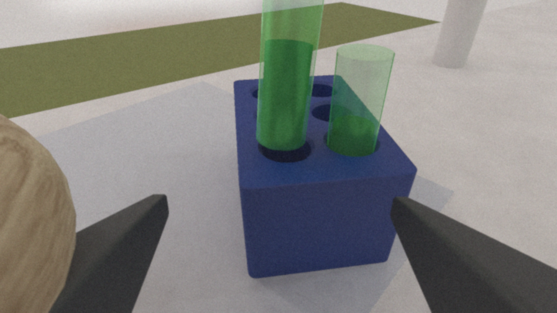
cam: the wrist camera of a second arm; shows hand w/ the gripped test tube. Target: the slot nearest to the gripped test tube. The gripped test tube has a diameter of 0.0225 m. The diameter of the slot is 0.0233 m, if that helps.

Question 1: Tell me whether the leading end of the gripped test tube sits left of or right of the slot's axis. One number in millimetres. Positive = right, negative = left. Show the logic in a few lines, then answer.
Leading end at (280, 140), slot at (286, 145)
Gap along the axis ≈ 2.6 mm
Pushed straight in, it lands at (280, 144)
Its miss has a component of 6.0 px left
Scale that way ≈ 2.14 px/mm
Offset = 6.0 / 2.14 = 2.8 mm
Answer: -2.8
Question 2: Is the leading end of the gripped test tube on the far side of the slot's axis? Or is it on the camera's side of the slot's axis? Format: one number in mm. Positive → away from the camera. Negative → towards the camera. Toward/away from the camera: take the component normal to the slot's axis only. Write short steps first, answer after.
Leading end at (280, 140), slot at (286, 145)
Gap along the axis ≈ 2.6 mm
Pushed straight in, it lands at (280, 144)
Its miss has a component of 0.9 px away from the camera
Scale that way ≈ 1.18 px/mm
Offset = 0.9 / 1.18 = 0.8 mm
Answer: 0.8
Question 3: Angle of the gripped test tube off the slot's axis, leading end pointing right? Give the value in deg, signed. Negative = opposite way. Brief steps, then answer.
Leading end at (280, 140)
50 mm back along its center line: (291, 23)
If it were straight, that would be at (280, 25)
The difference has a component of 10.5 px right
At about 2.67 px/mm, that's 10.5 / 2.67 = 3.9 mm
Its rear end leans asin(3.9 / 50) = 4° that way, so its leading end points left
Answer: -4
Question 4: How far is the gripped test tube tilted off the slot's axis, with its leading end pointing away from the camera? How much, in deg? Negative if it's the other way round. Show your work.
Leading end at (280, 140)
50 mm back along its center line: (291, 23)
If it were straight, that would be at (280, 25)
The difference has a component of 3.0 px away from the camera
At about 0.62 px/mm, that's 3.0 / 0.62 = 4.8 mm
Its rear end leans asin(4.8 / 50) = 6° that way, so its leading end points towards the camera
Answer: -6
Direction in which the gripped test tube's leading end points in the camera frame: [-0.08, 0.86, 0.50]
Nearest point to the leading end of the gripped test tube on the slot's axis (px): (286, 141)
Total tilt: 7 degrees
